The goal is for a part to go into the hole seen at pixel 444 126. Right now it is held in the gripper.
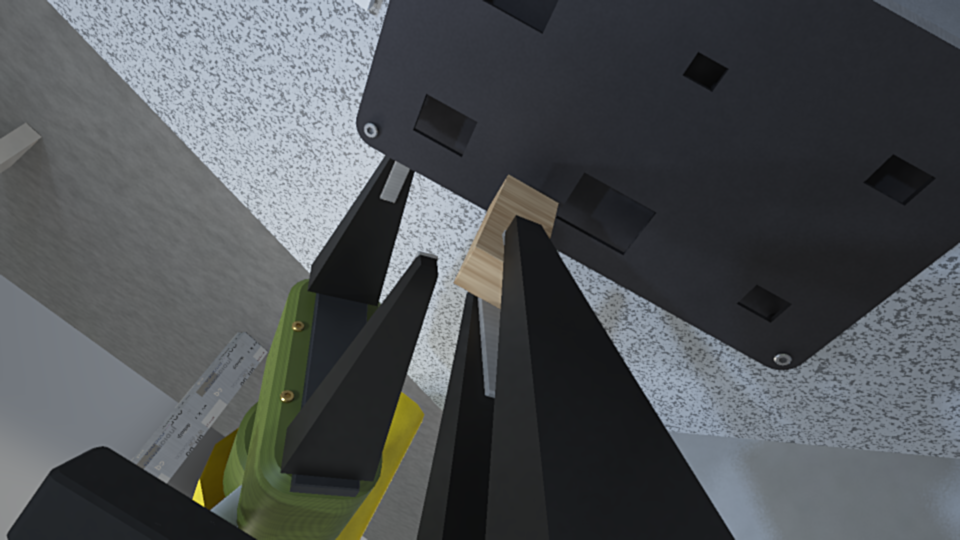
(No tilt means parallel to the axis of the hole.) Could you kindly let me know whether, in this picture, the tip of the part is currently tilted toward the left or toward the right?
The tip is tilted toward the left.
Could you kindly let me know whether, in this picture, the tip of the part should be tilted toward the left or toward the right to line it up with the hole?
The tip should be tilted toward the right.
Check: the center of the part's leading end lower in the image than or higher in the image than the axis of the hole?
Lower
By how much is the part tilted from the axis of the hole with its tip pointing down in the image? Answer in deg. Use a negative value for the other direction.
2
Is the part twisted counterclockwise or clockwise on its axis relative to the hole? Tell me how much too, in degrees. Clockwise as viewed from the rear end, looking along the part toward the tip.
Clockwise, 3 deg
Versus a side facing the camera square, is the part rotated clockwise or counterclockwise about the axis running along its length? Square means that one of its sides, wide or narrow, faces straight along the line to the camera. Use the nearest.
Clockwise
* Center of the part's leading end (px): [523, 204]
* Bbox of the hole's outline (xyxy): [412, 93, 477, 157]
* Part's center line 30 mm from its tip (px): [502, 263]
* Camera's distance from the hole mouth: 15.4 cm
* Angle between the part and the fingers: 17 deg
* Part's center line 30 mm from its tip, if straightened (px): [491, 266]
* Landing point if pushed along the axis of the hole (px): [532, 188]
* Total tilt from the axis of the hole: 5 deg
